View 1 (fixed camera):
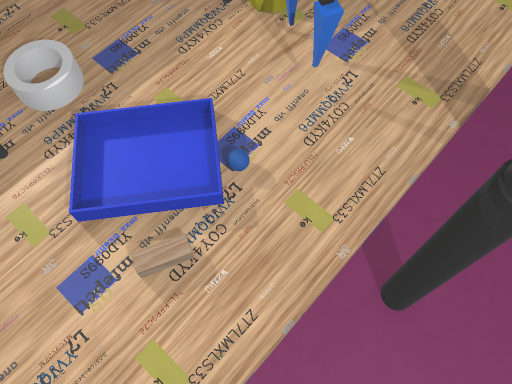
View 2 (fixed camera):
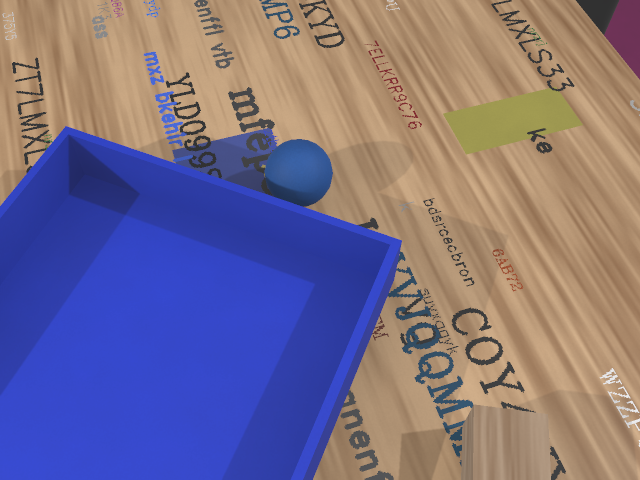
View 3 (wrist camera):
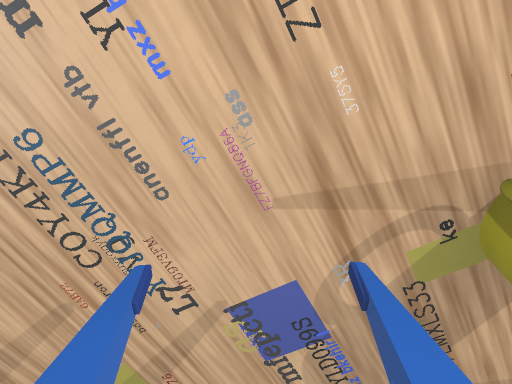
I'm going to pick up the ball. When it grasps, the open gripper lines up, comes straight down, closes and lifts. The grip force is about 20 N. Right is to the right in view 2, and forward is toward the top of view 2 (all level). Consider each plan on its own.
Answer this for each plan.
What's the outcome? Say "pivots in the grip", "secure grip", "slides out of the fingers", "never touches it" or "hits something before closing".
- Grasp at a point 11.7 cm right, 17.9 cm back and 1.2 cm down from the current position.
never touches it
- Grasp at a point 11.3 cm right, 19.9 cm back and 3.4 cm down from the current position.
hits something before closing
